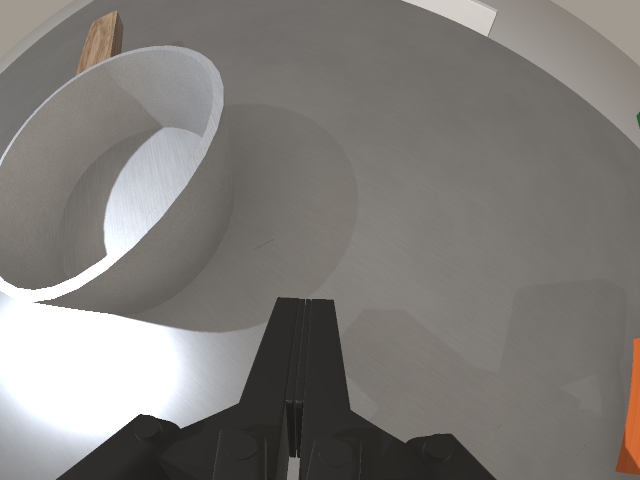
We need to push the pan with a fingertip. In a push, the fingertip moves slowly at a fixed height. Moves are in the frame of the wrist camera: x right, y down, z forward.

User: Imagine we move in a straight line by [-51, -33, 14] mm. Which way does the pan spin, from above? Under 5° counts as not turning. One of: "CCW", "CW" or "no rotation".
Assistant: no rotation

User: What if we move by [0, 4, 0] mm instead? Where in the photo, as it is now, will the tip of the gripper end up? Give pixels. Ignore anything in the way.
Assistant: [305, 342]
